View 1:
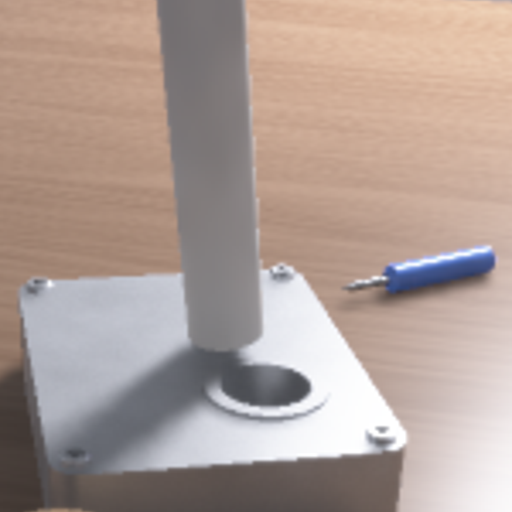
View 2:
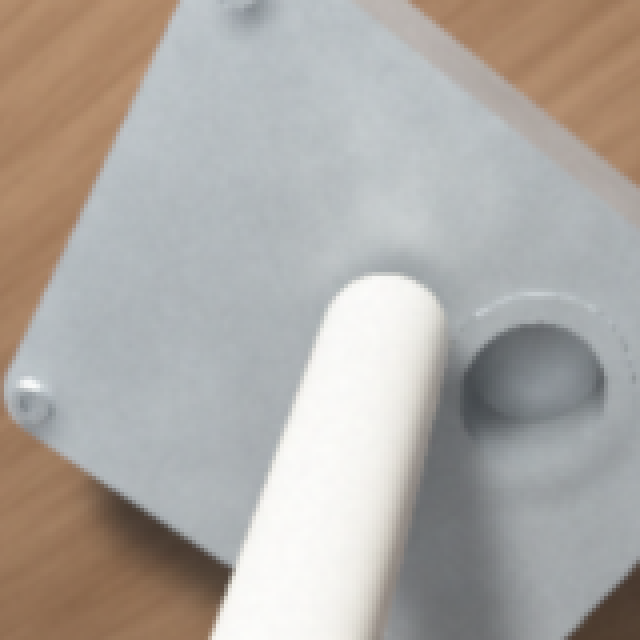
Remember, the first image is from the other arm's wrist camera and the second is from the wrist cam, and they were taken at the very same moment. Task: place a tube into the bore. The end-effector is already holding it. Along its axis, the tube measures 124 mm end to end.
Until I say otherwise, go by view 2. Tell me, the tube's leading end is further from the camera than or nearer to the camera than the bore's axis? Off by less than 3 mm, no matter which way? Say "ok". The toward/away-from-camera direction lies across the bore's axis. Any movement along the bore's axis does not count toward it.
Nearer

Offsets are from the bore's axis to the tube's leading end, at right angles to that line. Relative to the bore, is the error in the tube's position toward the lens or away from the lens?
Toward the lens

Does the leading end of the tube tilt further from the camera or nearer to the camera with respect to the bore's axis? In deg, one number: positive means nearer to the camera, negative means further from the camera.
7

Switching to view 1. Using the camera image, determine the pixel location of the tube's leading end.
[225, 331]

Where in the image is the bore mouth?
[266, 385]

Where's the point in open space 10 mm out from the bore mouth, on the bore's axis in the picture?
[268, 345]

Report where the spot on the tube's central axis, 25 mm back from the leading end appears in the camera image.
[218, 236]

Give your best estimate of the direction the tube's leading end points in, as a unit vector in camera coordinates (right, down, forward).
[0.07, 0.81, 0.58]

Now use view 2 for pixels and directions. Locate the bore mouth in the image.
[531, 397]

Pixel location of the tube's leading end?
[385, 340]

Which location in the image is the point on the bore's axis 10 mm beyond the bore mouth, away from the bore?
[528, 424]

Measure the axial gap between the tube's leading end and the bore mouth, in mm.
3.1 mm

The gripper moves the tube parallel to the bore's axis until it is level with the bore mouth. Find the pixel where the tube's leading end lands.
[388, 332]

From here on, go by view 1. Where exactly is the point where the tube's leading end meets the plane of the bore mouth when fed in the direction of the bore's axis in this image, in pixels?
[225, 342]

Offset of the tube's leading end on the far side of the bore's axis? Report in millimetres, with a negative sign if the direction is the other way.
20.9
